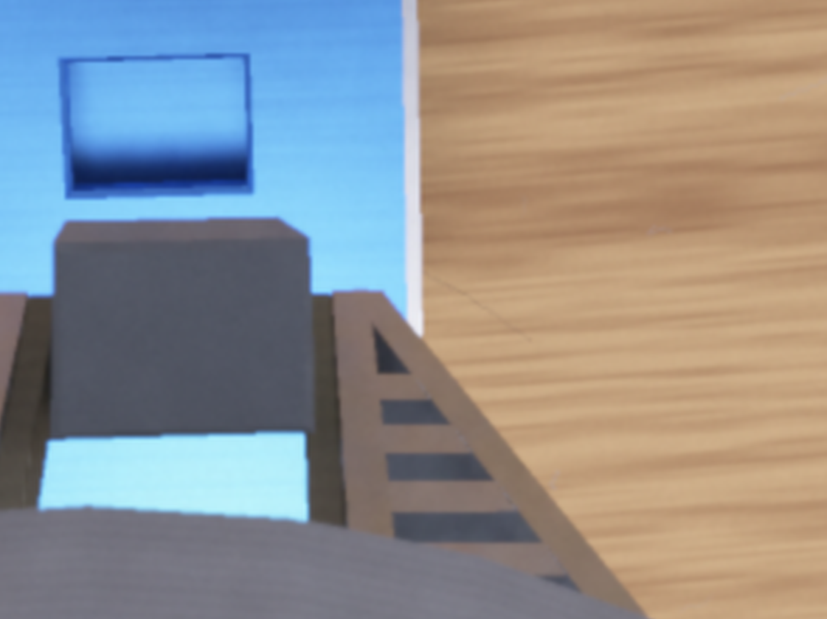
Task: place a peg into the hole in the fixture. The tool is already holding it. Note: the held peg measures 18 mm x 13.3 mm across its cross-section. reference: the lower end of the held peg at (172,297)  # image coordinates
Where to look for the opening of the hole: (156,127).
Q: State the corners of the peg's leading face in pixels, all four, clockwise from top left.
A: (72,227), (269,223), (271,367), (72,372)

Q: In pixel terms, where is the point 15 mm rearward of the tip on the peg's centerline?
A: (177,316)

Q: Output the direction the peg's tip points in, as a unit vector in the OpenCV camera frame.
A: [-0.08, 0.14, 0.99]

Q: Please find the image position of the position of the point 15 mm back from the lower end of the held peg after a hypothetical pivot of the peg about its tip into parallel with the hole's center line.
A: (162,376)

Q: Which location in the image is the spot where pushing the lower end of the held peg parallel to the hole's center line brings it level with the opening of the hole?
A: (192,122)

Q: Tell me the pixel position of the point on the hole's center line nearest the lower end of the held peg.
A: (126,303)

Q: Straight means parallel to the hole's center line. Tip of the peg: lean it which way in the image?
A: Right

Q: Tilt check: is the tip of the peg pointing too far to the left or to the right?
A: left

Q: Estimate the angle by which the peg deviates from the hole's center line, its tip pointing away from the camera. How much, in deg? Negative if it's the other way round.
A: 18

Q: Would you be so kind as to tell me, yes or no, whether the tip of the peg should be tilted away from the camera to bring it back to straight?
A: No

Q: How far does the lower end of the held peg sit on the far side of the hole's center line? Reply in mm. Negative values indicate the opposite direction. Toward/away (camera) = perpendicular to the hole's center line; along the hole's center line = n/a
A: -1.1

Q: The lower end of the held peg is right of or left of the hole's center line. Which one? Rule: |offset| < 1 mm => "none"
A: right

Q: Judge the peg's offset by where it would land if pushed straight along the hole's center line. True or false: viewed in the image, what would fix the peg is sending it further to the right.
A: False

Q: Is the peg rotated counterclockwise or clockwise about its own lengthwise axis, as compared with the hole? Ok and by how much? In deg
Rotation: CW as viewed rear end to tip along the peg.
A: 1° clockwise

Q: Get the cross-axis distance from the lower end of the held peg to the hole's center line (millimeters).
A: 3.9

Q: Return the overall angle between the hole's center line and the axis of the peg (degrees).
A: 18
